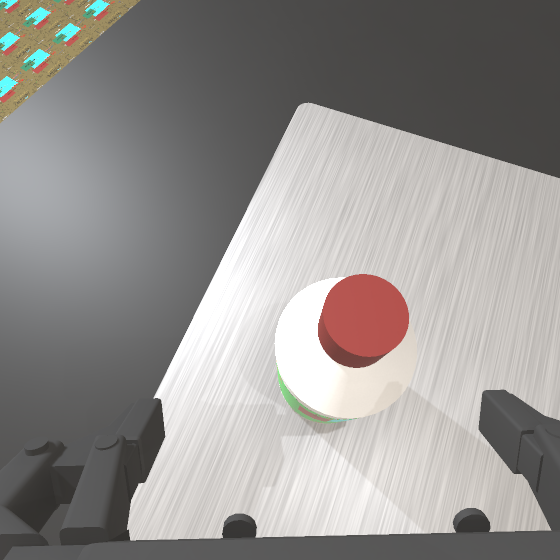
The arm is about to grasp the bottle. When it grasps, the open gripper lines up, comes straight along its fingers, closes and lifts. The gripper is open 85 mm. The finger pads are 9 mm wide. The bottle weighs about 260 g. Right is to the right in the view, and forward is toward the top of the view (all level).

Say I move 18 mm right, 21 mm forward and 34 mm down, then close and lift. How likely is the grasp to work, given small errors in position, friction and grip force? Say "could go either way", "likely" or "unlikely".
could go either way
